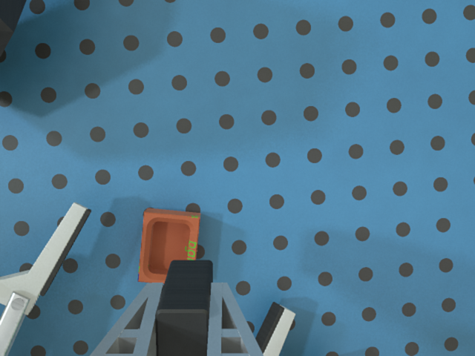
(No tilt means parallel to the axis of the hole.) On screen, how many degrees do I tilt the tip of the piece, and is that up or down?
8°, down

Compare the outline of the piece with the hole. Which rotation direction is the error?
Counterclockwise

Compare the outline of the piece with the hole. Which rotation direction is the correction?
Clockwise

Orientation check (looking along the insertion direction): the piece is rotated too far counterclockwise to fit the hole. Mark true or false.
True

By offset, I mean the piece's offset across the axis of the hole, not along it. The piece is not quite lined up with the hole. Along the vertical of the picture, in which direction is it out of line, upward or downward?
Downward

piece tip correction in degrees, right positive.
-2

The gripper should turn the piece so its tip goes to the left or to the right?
So the tip goes to the left.

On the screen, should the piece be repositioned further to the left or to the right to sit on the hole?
It should be repositioned further to the left.

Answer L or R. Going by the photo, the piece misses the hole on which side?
R
